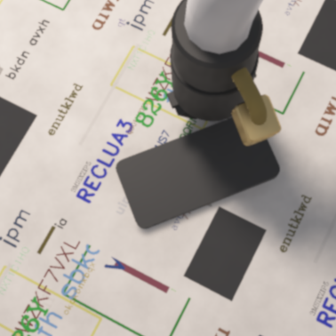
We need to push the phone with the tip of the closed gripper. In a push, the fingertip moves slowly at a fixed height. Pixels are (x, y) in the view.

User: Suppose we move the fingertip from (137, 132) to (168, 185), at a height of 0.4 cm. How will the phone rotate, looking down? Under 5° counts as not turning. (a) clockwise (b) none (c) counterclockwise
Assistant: c
